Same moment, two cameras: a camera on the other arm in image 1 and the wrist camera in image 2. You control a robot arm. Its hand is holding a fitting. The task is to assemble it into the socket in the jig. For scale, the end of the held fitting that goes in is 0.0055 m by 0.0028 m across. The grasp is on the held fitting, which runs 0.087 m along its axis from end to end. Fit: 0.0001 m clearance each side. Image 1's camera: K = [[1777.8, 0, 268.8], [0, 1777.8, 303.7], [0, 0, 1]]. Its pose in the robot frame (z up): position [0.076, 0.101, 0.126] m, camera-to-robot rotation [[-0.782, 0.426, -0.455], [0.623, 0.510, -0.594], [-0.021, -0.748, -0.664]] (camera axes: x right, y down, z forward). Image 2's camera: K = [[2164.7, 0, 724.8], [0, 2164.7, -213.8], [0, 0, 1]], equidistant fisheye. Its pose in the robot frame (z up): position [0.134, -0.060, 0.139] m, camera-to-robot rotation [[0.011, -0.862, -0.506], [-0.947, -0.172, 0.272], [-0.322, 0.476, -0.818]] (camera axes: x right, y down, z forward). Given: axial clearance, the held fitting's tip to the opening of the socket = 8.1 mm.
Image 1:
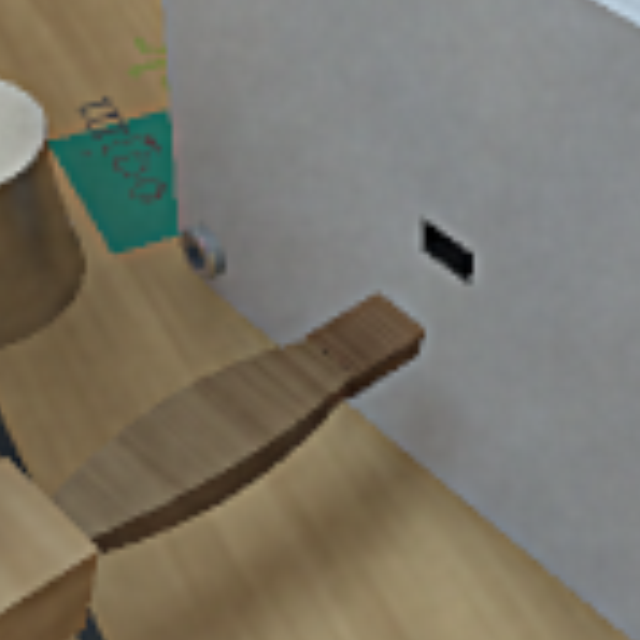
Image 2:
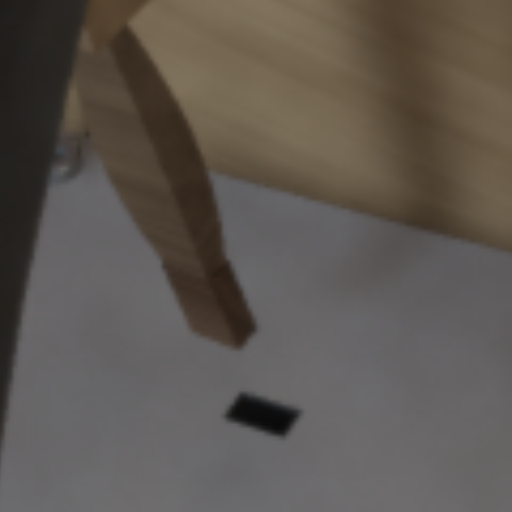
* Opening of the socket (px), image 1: [446, 251]
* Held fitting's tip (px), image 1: [399, 322]
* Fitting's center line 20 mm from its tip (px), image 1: [225, 431]
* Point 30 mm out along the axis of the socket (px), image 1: [159, 412]
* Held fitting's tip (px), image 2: [225, 331]
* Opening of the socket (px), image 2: [262, 414]
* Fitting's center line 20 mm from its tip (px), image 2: [154, 167]
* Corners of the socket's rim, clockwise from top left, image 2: [242, 394], [299, 411], [283, 435], [226, 417]
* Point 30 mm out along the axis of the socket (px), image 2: [216, 157]
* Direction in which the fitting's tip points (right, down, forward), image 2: [0.14, 0.82, 0.56]
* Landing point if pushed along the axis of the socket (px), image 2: [237, 395]
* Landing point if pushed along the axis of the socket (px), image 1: [471, 281]
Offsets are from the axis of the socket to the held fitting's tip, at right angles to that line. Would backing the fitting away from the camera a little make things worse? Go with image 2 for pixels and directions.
Yes
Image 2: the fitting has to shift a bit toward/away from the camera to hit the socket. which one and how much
toward, 2.9 mm
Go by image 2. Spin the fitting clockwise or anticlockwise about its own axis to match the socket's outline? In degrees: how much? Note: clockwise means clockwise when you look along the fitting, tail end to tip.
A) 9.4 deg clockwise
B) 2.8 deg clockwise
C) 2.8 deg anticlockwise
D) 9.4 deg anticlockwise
D
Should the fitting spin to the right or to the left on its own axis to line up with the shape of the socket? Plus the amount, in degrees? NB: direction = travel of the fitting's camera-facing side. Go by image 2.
Right, 9.4 deg
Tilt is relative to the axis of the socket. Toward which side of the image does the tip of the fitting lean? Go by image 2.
Right
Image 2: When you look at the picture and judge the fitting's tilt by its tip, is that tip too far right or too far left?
The tip is too far right.
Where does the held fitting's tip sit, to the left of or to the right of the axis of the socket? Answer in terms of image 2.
Left
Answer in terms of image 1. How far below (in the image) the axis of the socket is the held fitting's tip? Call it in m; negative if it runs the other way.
+0.0032
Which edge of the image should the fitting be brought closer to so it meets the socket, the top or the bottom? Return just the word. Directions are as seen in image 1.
top
